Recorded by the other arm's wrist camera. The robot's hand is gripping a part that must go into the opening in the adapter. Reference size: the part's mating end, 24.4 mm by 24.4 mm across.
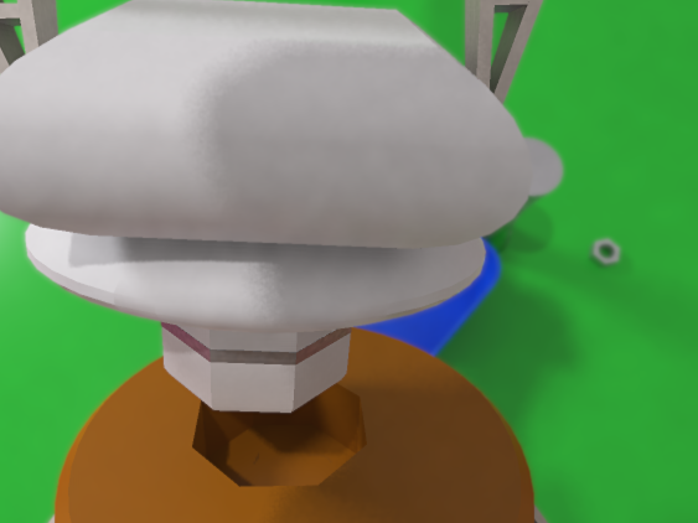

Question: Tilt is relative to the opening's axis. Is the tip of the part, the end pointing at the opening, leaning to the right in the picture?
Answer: No

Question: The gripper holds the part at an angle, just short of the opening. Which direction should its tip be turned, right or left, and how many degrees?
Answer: Right, 3 degrees

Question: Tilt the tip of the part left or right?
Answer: Right

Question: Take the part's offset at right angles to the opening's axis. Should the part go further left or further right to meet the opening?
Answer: right

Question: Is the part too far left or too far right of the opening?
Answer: left

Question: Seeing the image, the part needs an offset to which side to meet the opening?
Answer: The right
